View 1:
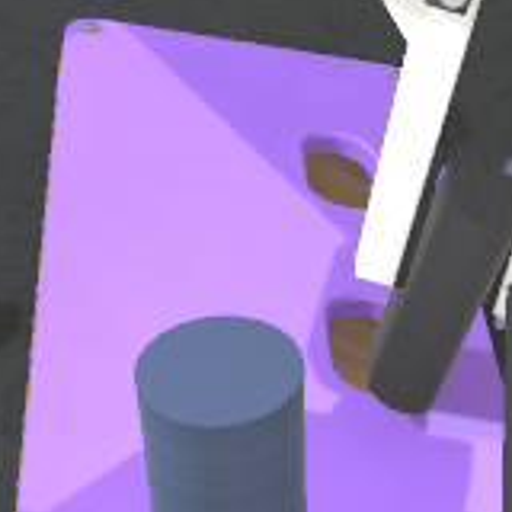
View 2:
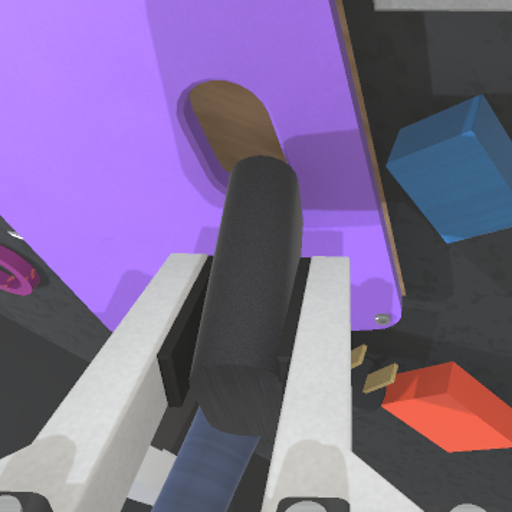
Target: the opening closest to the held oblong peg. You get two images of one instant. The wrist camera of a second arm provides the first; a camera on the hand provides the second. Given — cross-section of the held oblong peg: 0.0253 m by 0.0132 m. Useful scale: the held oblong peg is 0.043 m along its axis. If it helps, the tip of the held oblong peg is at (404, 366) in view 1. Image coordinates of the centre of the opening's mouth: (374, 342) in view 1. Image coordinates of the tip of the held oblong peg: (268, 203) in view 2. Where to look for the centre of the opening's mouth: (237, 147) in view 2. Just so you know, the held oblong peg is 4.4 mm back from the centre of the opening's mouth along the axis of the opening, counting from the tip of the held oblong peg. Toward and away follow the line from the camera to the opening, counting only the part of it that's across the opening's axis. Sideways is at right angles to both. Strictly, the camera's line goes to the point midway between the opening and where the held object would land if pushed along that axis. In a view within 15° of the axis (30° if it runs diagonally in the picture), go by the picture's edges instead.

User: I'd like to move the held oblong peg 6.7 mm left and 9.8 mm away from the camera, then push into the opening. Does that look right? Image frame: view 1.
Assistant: Not yet. Swing the held oblong peg's tail end 5° left, pivoting on its leading end. Twist it 11° counterclockwise, as seen from its tail end. Then make that move, and slide it straight in.
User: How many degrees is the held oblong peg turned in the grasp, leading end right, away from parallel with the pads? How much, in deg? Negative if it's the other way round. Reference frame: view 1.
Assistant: -3
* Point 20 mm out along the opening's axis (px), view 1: (399, 259)
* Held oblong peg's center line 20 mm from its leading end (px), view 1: (440, 285)
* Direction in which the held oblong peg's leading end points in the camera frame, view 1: [-0.36, 0.76, 0.54]
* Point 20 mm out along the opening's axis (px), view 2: (212, 220)
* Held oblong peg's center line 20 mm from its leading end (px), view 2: (258, 282)
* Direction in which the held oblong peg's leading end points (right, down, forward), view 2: [-0.04, -0.75, 0.66]
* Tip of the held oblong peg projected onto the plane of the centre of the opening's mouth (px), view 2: (272, 189)
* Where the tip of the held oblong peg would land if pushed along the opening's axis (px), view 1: (398, 383)
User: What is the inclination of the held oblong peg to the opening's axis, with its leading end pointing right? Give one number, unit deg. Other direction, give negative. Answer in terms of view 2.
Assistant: -5
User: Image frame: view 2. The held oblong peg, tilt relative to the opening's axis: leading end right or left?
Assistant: Left
